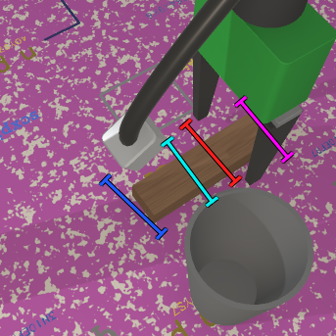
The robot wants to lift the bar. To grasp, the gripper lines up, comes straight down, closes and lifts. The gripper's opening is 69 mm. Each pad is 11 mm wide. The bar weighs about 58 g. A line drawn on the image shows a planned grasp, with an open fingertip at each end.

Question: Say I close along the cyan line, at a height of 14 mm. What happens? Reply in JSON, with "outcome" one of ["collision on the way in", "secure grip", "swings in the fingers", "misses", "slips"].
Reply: {"outcome": "secure grip"}
